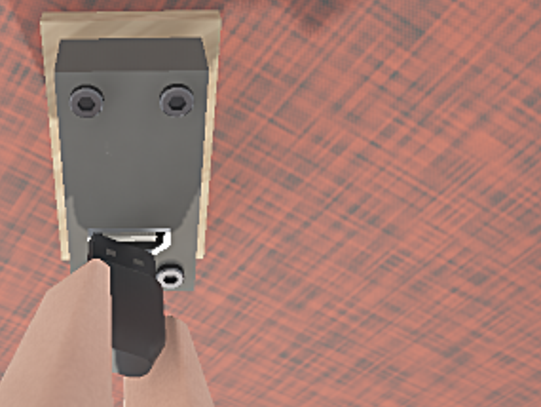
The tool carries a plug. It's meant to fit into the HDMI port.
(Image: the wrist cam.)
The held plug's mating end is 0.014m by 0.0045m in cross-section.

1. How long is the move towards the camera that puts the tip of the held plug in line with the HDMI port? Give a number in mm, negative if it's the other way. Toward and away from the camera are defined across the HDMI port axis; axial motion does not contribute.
2.2
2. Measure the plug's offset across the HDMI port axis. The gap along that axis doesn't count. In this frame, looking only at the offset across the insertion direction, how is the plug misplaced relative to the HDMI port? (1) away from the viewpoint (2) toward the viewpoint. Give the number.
1
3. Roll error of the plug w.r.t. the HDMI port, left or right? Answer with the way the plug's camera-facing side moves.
Right
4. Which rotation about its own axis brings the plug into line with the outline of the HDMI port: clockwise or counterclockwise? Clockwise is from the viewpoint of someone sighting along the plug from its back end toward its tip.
Counterclockwise
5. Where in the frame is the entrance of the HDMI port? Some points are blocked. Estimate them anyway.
[129, 241]
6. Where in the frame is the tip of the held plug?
[120, 249]
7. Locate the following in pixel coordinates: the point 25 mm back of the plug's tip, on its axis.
[119, 350]
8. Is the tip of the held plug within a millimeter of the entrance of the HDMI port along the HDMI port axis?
Yes
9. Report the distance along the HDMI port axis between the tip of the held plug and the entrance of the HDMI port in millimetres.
0.2 mm
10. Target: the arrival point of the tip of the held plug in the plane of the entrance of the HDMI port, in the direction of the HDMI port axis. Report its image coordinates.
[120, 249]
